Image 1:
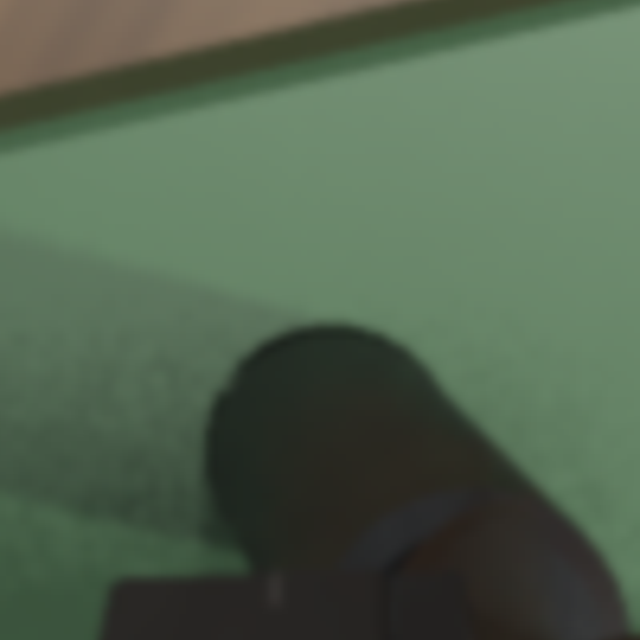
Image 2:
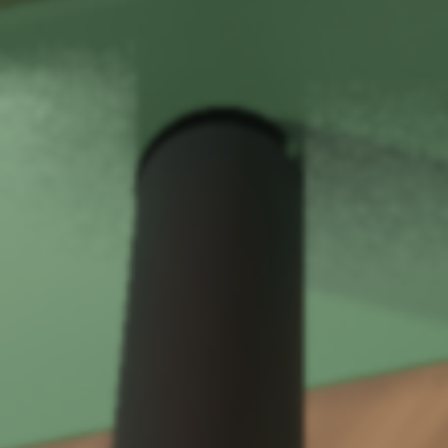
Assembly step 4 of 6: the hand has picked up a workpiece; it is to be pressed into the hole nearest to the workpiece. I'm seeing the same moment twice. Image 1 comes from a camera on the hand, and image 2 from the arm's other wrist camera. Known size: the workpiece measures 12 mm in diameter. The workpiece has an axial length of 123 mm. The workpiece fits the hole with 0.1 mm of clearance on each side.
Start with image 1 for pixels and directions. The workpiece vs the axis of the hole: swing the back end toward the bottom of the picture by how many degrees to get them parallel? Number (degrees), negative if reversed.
0
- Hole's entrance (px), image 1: (330, 449)
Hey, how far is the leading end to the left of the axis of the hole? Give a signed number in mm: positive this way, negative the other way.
0
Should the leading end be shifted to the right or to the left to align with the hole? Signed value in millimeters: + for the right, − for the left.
0
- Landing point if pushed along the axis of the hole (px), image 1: (330, 449)
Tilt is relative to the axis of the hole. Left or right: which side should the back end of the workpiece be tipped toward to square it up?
Left
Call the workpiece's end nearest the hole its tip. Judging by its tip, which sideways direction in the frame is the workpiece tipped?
Left
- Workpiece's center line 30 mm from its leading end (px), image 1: (400, 549)
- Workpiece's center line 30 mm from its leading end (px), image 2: (210, 405)
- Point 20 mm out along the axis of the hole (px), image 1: (330, 513)
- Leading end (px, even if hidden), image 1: (330, 454)
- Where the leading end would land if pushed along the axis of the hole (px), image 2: (219, 185)
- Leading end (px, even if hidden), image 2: (220, 195)
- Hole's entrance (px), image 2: (219, 185)
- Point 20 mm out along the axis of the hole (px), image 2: (242, 317)
